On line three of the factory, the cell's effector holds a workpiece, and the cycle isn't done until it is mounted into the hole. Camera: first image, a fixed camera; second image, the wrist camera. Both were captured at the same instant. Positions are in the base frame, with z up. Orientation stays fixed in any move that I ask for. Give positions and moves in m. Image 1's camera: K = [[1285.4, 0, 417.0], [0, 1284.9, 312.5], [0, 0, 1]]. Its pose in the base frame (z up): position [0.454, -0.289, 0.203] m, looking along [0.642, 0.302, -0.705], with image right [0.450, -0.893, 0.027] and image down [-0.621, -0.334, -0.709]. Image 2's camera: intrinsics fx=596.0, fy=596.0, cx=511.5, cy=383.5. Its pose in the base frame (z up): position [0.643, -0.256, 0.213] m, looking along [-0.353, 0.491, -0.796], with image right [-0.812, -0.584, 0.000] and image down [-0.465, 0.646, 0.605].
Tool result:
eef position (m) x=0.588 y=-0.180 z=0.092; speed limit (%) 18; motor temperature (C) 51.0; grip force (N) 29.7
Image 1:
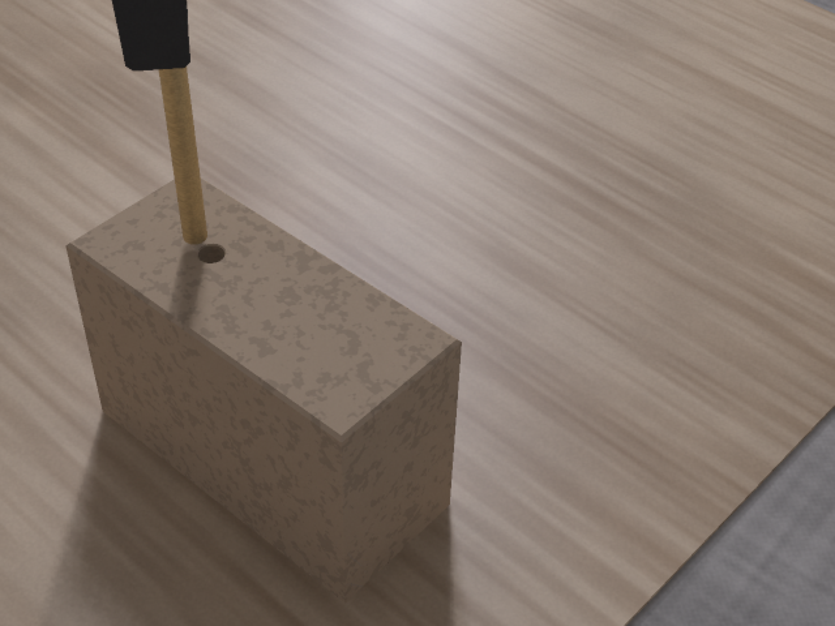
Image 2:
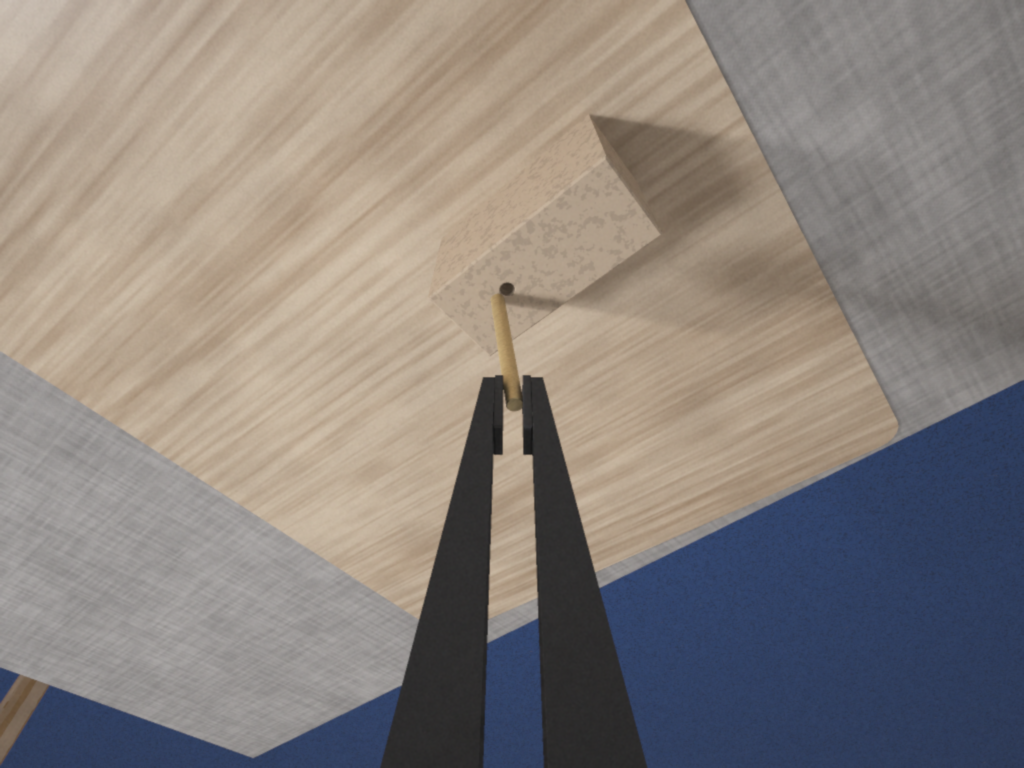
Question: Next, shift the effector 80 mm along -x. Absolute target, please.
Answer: x=0.508 y=-0.180 z=0.092
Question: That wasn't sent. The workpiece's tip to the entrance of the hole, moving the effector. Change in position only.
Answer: x=-0.001 y=-0.004 z=-0.002
